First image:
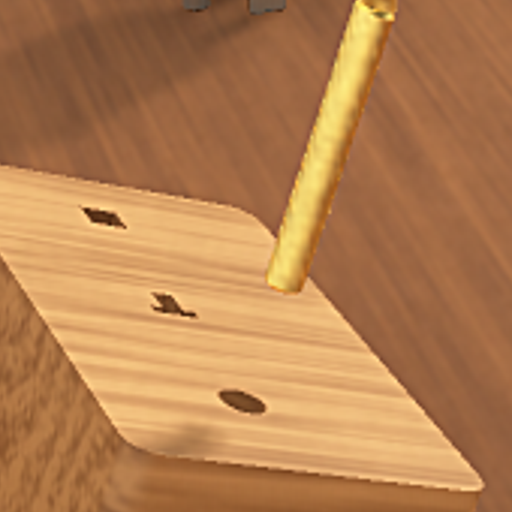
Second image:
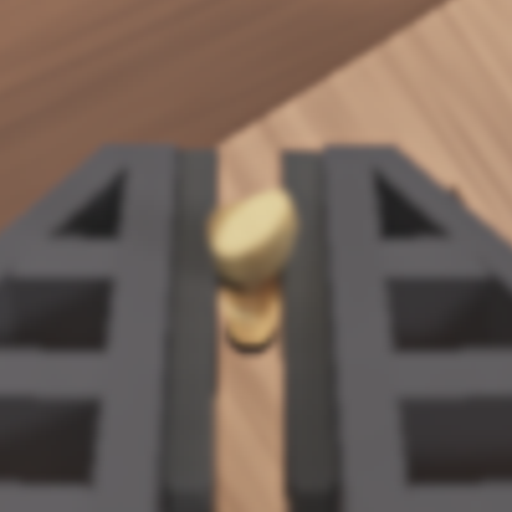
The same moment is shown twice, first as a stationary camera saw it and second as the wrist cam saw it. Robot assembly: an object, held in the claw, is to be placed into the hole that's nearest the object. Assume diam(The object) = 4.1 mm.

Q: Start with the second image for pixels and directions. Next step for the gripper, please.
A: It's lined up and straight, so slide it straight in.
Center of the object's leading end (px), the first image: x=282, y=286
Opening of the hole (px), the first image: x=242, y=401
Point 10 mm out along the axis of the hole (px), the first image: x=271, y=316
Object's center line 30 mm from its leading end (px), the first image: x=374, y=10
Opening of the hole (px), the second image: x=250, y=330
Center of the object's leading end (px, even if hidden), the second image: x=250, y=322
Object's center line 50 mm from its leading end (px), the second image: x=251, y=263
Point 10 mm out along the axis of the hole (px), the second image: x=250, y=323
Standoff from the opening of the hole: 1.3 cm
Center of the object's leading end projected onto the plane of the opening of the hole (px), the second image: x=250, y=331
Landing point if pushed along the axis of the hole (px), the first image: x=243, y=402
